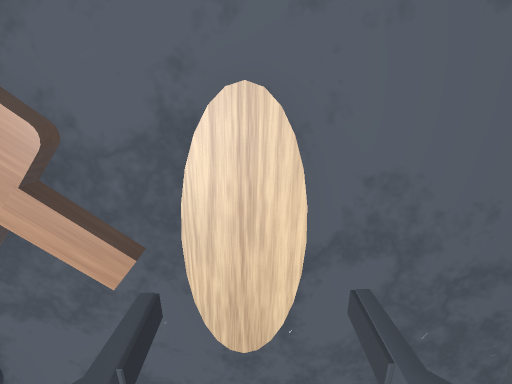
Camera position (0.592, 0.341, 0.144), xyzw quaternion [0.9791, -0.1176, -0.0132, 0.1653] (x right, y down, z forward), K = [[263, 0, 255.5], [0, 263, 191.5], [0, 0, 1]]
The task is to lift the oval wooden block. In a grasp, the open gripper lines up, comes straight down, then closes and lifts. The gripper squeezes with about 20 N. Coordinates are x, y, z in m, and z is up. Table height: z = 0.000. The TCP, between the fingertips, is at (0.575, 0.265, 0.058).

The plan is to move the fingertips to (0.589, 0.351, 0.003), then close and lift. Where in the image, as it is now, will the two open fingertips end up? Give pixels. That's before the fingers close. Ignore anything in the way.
(165, 83) and (318, 81)

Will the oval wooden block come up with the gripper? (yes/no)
no

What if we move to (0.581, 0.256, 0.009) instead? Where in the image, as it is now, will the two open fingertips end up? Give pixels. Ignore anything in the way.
(204, 254) and (333, 252)

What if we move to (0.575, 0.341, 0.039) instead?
(107, 112) and (307, 110)

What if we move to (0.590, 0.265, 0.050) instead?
(200, 284) and (377, 281)

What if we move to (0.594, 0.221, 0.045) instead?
(237, 347) and (389, 344)
